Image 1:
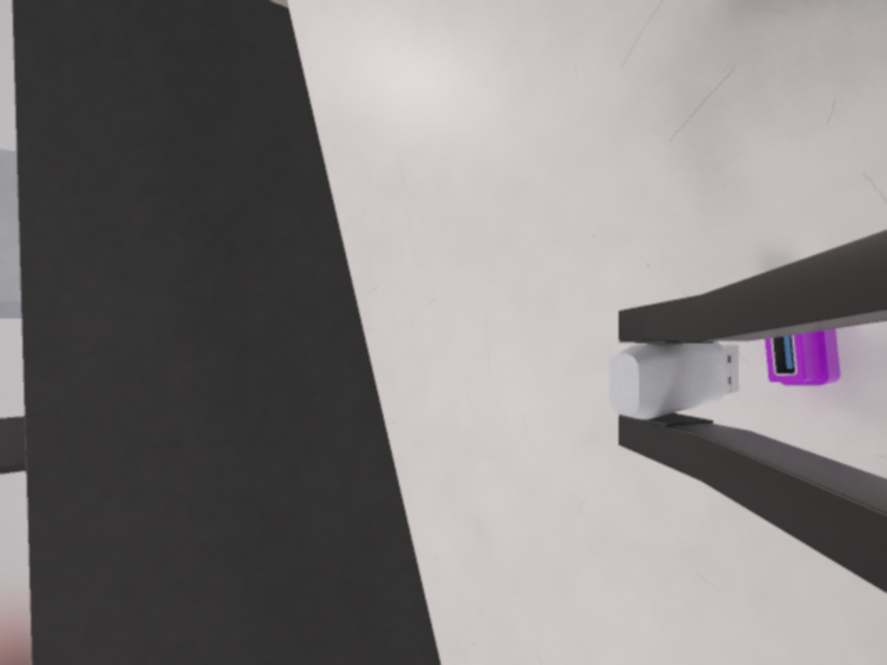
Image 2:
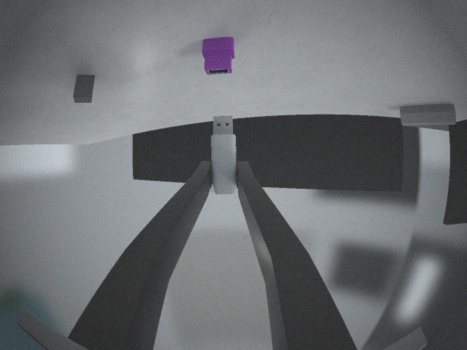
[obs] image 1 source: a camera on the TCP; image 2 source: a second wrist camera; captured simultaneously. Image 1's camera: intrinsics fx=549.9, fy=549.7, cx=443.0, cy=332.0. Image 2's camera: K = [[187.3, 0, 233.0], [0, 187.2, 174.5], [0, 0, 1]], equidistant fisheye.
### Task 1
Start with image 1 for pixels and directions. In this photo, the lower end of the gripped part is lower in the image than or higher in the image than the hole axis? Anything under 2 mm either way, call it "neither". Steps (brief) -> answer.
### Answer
Tip at (730, 367), hole at (783, 352)
Gap along the axis ≈ 32.1 mm
Pushed straight in, it lands at (777, 362)
Its miss has a component of 9.7 px toward the bottom of the picture
Scale that way ≈ 3.44 px/mm
Offset = 9.7 / 3.44 = 2.8 mm
Final answer: lower
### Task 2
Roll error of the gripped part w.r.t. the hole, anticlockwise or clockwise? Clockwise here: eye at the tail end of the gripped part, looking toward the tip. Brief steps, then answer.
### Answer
Across its tip, its midline runs from (729, 344) to (730, 391)
Matched to the hole, that would run from (727, 344) to (732, 391)
So it's rolled about 5° clockwise
Final answer: clockwise
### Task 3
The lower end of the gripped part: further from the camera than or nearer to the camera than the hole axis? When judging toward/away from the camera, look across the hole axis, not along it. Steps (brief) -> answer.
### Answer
Image 1: tip at (730, 367), hole at (783, 352)
Image 2: tip at (222, 116), hole at (218, 71)
Let g be the gap along the axis, d the offset away from image 1's camera, and s the offset downward in image 1
s ≈ 2.8 mm
In image 1 it looks 12.1 mm out along the axis: 0.32 g + 0.95 d - 0.02 s = 12.1
In image 2 it looks 29.2 mm out along the axis: 0.89 g + 0.44 d - 0.1 s = 29.2
Solving: g = 32.2 mm, d = 2.0 mm
Final answer: further
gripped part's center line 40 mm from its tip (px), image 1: (647, 380)
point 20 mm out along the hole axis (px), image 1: (755, 354)
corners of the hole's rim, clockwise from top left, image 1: (771, 331), (791, 329), (795, 373), (775, 374)
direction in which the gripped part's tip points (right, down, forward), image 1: [0.77, -0.03, 0.64]
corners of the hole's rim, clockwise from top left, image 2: (208, 70), (227, 68), (228, 72), (209, 73)
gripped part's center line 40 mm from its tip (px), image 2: (224, 179)
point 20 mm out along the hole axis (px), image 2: (218, 98)
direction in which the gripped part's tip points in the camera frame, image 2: [-0.03, -1.00, -0.08]
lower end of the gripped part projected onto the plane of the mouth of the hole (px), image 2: (223, 71)
